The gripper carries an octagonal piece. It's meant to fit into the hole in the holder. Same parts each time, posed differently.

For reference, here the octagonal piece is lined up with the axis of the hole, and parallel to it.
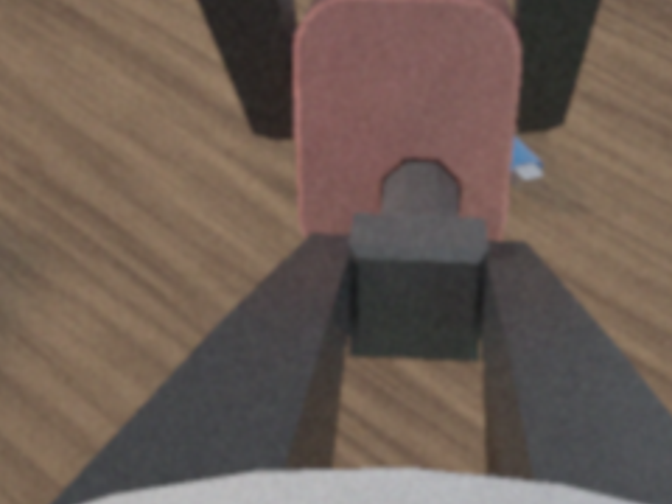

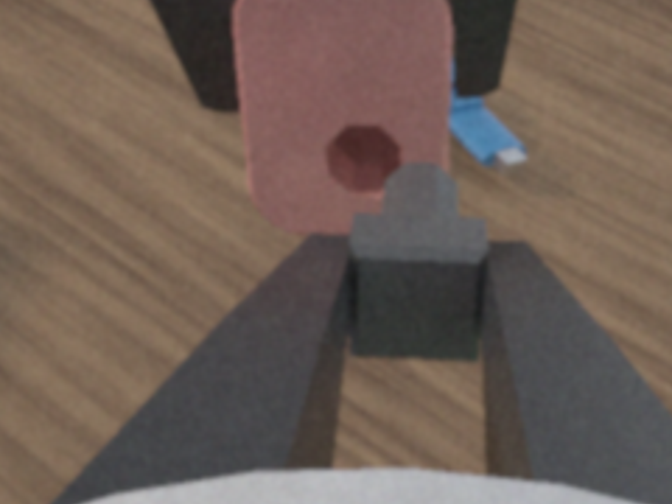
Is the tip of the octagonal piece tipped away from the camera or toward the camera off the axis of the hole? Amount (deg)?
0 deg
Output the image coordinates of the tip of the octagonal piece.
(420, 195)
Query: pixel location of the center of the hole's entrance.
(363, 161)
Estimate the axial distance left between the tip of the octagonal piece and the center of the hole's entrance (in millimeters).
6.0 mm

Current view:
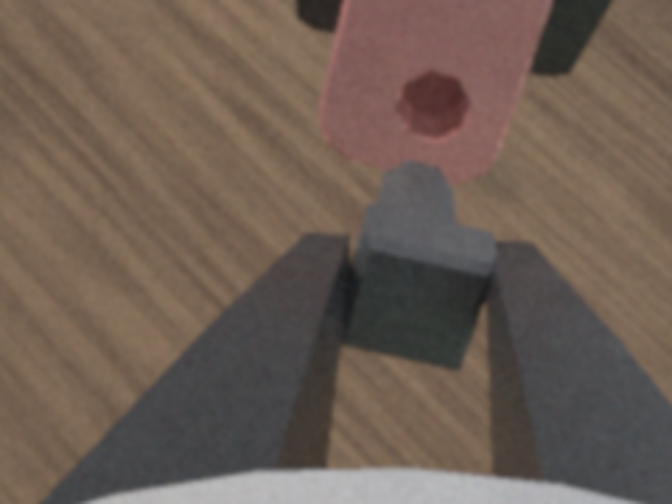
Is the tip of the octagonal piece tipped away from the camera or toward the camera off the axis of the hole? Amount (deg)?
0 deg
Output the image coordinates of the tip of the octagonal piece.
(414, 194)
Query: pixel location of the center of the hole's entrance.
(433, 107)
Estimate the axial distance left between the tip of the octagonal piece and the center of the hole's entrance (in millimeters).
18.2 mm
